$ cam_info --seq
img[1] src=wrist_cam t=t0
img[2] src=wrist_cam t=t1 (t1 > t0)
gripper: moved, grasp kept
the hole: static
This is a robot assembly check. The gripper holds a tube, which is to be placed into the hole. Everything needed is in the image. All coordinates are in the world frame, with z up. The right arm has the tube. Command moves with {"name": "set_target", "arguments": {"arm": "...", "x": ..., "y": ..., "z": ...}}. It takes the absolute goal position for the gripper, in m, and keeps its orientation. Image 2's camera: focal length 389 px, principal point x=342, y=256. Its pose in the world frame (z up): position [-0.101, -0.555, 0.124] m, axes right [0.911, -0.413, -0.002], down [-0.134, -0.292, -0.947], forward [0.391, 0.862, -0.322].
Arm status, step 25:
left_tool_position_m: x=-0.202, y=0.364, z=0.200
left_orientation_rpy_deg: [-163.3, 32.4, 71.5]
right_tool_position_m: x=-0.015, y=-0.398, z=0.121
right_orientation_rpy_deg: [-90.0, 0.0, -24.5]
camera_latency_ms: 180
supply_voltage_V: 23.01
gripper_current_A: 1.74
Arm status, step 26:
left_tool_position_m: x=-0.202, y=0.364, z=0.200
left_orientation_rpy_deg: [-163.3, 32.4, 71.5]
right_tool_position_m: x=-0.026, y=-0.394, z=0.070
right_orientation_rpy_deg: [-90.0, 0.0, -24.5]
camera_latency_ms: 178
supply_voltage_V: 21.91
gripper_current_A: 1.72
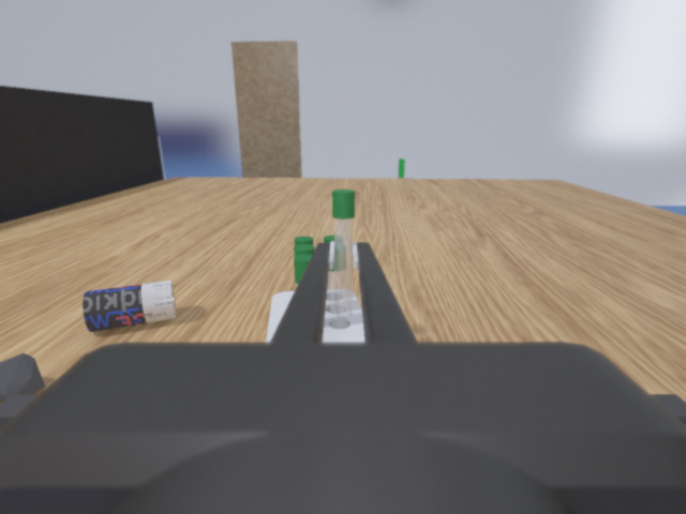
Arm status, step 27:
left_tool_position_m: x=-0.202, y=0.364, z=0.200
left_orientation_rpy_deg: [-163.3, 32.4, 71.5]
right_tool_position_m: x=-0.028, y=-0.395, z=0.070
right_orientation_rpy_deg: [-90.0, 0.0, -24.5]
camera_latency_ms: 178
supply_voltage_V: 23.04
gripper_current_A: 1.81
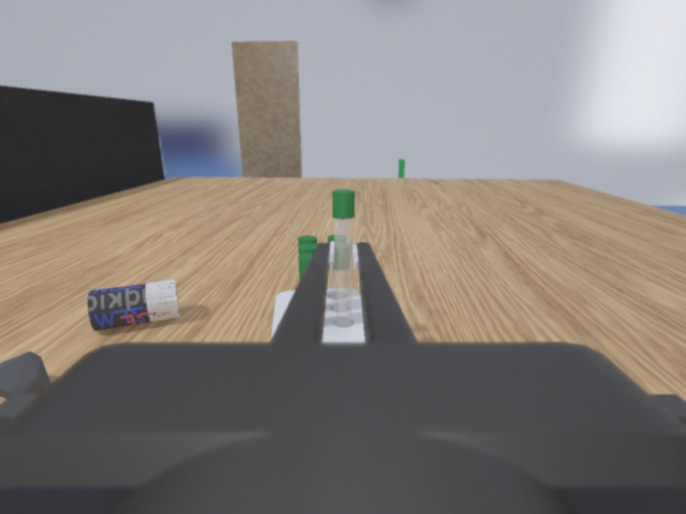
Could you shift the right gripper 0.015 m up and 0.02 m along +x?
{"name": "set_target", "arguments": {"arm": "right", "x": -0.008, "y": -0.395, "z": 0.085}}
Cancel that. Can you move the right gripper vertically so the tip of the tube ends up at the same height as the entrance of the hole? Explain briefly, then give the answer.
Now at x=-0.028, y=-0.395, z=0.070
Move by x=0.000, y=0.000, z=-0.002
x: -0.028 + 0.000 = -0.028
y: -0.395 + 0.000 = -0.395
z: 0.070 - 0.002 = 0.068
Final answer: {"name": "set_target", "arguments": {"arm": "right", "x": -0.028, "y": -0.395, "z": 0.068}}
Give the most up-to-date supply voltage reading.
23.04 V
